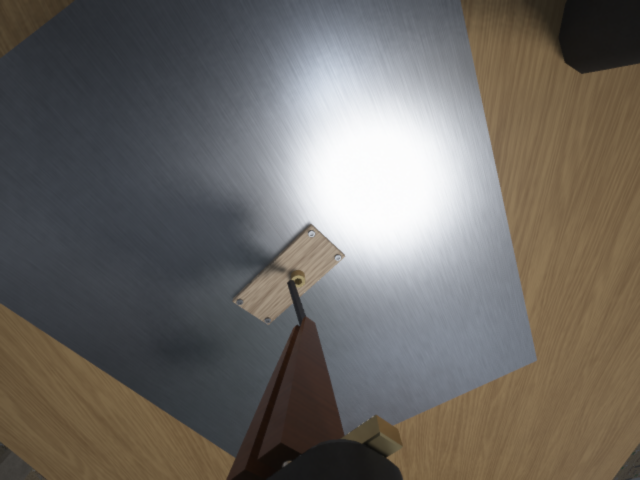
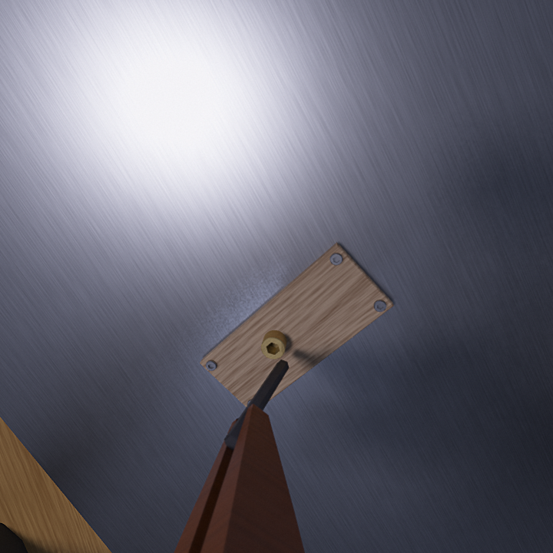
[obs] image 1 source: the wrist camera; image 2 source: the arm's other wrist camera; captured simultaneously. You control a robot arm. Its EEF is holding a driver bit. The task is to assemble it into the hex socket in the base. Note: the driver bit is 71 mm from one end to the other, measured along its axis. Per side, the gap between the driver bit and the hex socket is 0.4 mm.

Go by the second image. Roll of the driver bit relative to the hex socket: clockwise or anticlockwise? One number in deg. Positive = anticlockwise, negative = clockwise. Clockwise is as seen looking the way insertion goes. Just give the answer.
4
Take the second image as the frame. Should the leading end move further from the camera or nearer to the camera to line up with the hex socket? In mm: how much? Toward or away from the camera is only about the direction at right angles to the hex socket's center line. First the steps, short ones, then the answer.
The second image: leading end at (283, 365), hex socket at (272, 348)
The first image: leading end at (290, 282), hex socket at (298, 281)
Let g be the gap along the axis, d the offset away from the second image's camera, and s the offset to the right in the second image
s ≈ 7.5 mm
In the second image it looks 7.1 mm out along the axis: 0.49 g + 0.87 d - 0.03 s = 7.1
In the first image it looks 0.4 mm out along the axis: 0.55 g - 0.82 d - 0.17 s = 0.4
Solving: g = 8.5 mm, d = 3.6 mm
=> Nearer, 3.6 mm
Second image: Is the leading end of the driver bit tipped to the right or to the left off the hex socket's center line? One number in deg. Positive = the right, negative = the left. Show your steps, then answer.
Leading end at (283, 365)
50 mm back along its center line: (250, 414)
If it were straight, that would be at (271, 425)
The difference has a component of 22.6 px to the left
At about 2.33 px/mm, that's 22.6 / 2.33 = 9.7 mm
Its back end leans asin(9.7 / 50) = 11° that way, so its leading end points to the right
=> 11
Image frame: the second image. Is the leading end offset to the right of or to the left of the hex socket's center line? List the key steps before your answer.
Leading end at (283, 365), hex socket at (272, 348)
Gap along the axis ≈ 8.5 mm
Pushed straight in, it lands at (284, 357)
Its miss has a component of 13.3 px to the right
Scale that way ≈ 1.78 px/mm
Offset = 13.3 / 1.78 = 7.5 mm
=> Right
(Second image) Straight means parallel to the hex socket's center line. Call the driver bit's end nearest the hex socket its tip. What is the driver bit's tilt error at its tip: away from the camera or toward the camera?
The tip is off by 2° away from the camera.
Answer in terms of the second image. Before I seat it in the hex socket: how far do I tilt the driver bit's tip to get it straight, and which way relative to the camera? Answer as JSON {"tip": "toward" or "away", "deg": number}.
{"tip": "toward", "deg": 2}
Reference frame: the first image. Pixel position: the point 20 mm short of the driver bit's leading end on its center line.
(295, 297)
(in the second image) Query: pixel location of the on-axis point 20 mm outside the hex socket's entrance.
(268, 367)
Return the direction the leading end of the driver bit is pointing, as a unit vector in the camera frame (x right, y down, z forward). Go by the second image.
[0.29, -0.22, 0.93]
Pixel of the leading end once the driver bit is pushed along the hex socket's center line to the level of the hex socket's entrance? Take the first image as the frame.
(290, 277)
